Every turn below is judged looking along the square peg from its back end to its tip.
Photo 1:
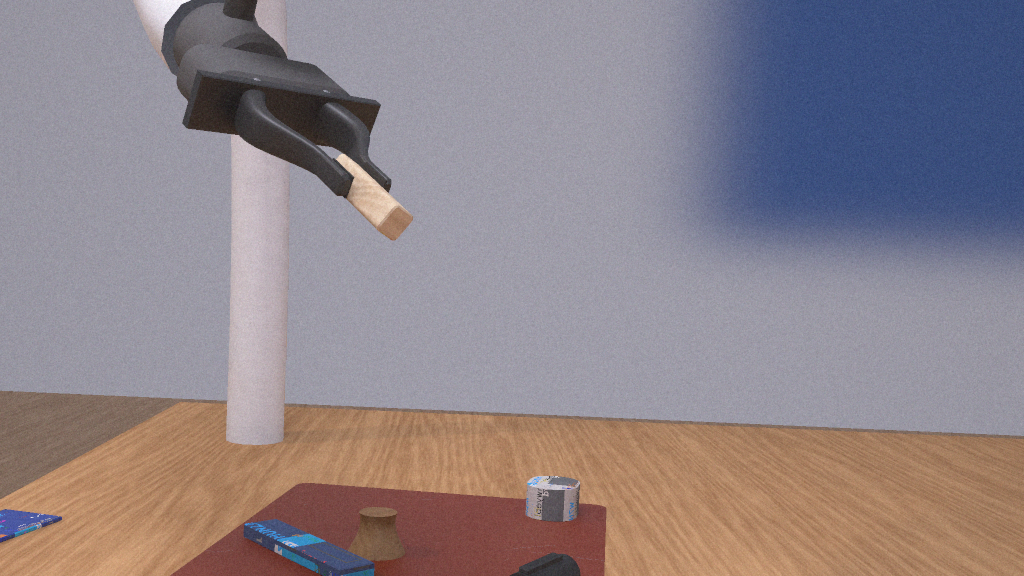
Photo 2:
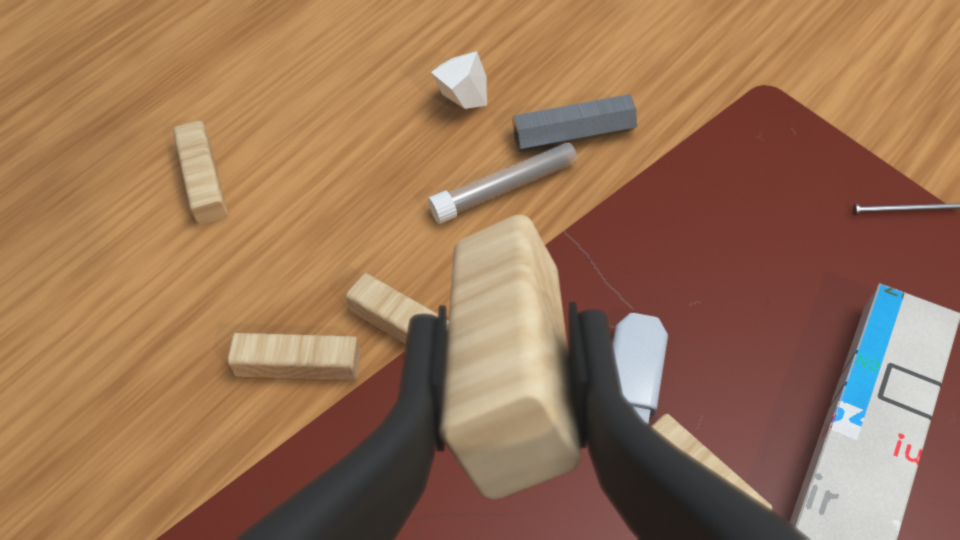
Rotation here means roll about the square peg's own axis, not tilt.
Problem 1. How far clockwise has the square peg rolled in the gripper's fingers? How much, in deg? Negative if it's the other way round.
-25.3
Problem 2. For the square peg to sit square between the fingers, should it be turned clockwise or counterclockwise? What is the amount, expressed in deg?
Clockwise, 25.3°
